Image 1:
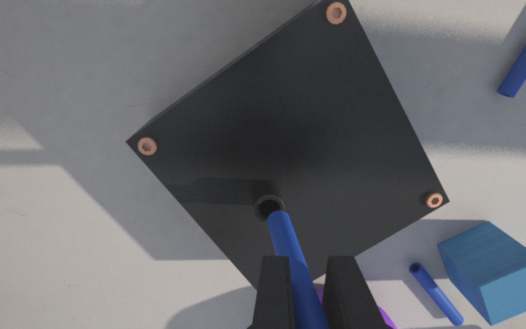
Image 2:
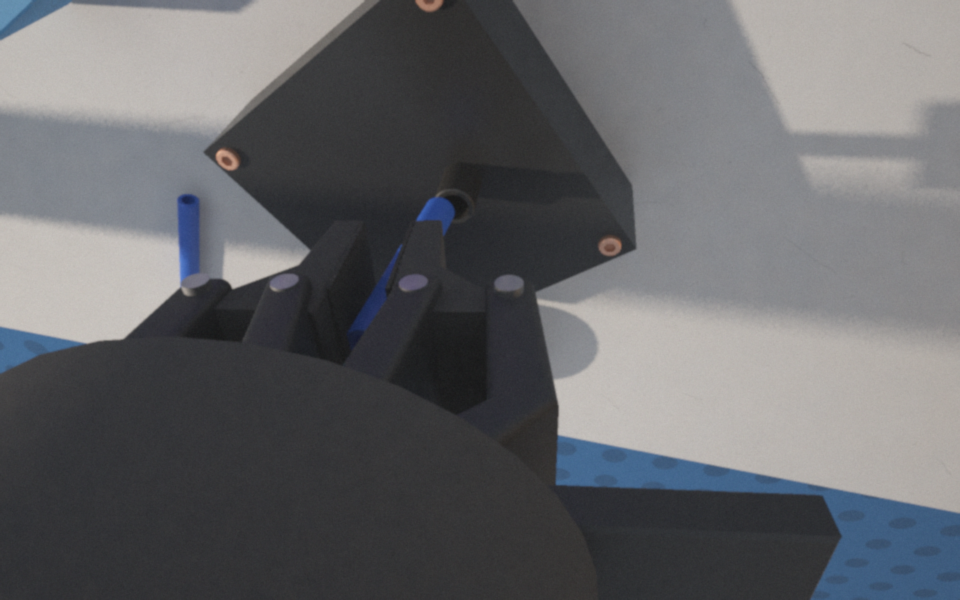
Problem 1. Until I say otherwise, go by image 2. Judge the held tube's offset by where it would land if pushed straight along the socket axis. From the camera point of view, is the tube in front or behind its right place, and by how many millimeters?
In front, 1 mm
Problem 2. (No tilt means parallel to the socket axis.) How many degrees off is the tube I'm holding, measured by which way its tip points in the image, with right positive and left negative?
6.2°
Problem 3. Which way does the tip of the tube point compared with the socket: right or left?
Right
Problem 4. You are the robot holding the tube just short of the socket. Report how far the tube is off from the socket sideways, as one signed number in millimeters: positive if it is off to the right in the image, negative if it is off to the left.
-3 mm
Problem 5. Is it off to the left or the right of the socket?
left
